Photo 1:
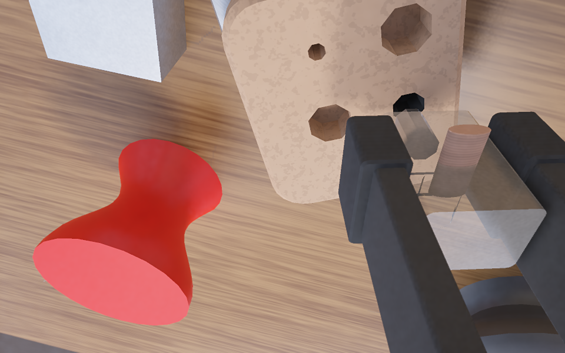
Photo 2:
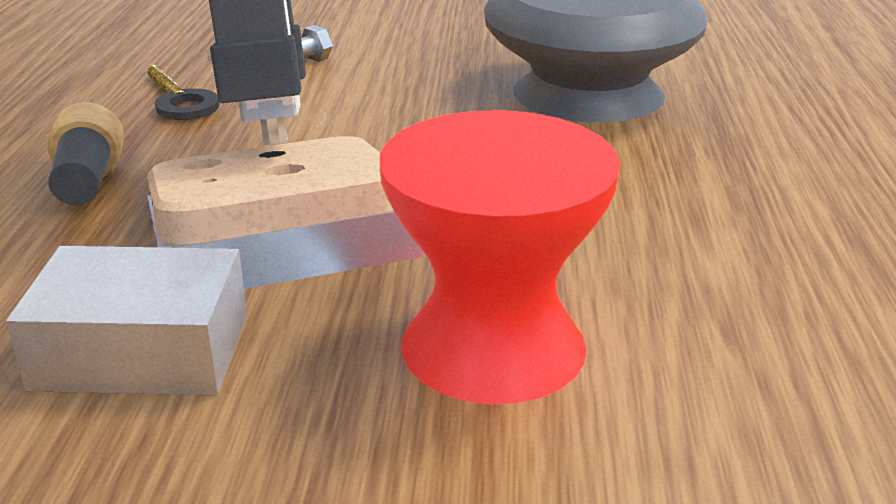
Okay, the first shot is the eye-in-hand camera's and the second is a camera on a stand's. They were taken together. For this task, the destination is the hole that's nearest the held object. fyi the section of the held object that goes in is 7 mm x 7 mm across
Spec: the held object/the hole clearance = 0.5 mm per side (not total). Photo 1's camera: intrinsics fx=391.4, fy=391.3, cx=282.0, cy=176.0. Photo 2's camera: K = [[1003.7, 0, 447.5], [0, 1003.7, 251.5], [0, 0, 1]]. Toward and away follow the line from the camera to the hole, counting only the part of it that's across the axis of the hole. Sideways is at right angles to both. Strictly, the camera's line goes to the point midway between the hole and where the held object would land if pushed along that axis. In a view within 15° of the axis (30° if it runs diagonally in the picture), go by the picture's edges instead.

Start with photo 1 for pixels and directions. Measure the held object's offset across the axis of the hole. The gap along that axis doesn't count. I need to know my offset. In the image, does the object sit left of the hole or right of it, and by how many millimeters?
Left of it, 1.4 mm

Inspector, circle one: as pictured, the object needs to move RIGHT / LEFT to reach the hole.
Right

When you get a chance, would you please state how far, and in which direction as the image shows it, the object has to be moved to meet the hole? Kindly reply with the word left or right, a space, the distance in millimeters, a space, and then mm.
right 1.4 mm

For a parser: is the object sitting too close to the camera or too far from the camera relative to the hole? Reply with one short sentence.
It is too far from the camera.

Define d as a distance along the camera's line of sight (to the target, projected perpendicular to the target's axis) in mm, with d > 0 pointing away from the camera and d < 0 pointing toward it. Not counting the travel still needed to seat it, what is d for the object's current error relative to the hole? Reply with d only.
1.0
